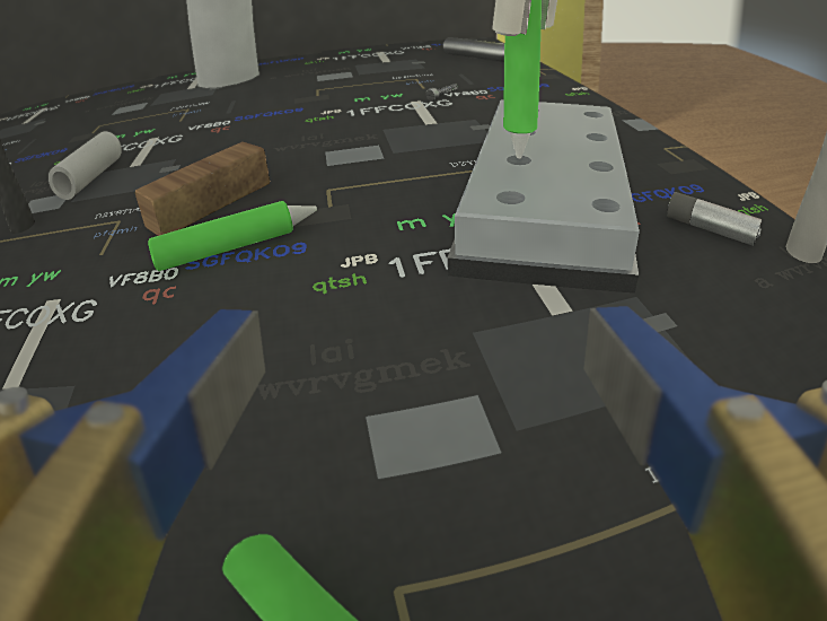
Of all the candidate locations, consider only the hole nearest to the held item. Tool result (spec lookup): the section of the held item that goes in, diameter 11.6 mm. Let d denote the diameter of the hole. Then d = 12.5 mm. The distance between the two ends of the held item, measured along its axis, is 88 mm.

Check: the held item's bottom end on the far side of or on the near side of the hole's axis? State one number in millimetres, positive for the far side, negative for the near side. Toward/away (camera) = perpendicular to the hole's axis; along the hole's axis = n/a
0.2
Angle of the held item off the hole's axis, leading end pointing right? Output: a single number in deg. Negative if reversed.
0
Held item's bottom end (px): (519, 157)
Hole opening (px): (518, 160)
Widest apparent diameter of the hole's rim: 25 px
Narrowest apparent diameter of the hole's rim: 10 px
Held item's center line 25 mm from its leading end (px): (520, 109)
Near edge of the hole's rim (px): (518, 165)
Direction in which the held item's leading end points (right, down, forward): [0.03, 0.88, 0.48]
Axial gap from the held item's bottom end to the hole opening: 1.3 mm
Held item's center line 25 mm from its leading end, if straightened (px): (520, 110)
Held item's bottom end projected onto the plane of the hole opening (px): (519, 159)
